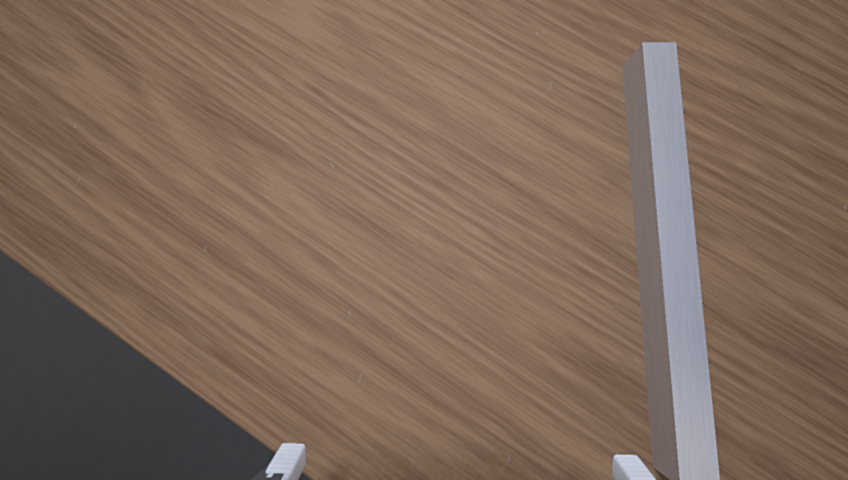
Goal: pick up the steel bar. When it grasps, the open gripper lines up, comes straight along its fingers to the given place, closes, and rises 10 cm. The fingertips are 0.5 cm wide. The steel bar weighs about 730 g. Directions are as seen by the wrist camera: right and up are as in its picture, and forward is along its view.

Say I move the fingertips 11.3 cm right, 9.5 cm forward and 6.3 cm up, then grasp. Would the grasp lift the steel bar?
Yes

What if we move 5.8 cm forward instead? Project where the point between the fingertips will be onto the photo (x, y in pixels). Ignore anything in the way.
(446, 389)
